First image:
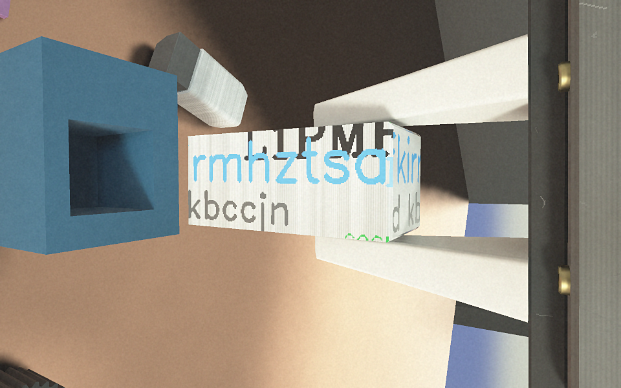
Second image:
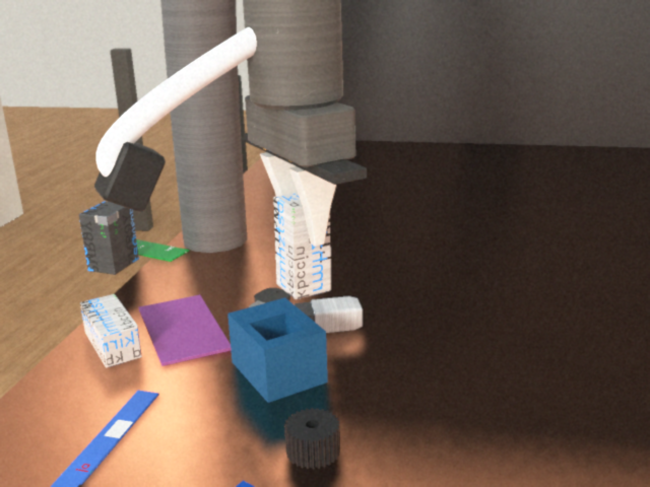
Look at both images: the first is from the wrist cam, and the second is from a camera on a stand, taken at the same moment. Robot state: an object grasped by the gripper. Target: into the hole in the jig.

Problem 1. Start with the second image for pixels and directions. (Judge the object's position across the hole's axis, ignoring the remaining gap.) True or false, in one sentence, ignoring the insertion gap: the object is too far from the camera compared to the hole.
True, it is too far from the camera.
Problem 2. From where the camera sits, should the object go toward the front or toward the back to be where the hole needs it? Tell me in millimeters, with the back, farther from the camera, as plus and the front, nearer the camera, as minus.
-5.0 mm
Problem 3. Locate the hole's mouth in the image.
(276, 326)
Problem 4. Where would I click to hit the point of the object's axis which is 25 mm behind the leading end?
(302, 252)
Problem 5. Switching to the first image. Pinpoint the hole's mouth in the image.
(115, 169)
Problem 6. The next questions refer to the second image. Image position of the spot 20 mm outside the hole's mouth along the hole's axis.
(274, 298)
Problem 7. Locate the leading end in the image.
(303, 288)
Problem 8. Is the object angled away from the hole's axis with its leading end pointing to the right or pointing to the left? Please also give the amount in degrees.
1.2° left
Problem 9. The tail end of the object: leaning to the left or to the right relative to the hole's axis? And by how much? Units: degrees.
1.2° right
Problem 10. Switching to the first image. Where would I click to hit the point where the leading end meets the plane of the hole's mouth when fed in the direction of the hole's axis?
(167, 180)
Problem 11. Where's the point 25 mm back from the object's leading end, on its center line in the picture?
(282, 180)
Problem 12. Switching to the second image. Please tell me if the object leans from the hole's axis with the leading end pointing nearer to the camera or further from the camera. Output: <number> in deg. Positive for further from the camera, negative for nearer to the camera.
+0.3
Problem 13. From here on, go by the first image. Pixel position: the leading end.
(217, 180)
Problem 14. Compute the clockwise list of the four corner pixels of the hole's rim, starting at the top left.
(68, 119), (152, 130), (154, 209), (70, 216)
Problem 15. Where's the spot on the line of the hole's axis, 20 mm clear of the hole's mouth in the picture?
(158, 167)
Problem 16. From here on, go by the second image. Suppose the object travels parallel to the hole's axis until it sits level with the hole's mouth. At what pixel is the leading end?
(304, 321)
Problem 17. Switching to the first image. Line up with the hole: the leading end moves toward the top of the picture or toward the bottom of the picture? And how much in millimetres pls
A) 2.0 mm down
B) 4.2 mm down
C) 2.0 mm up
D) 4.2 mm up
D
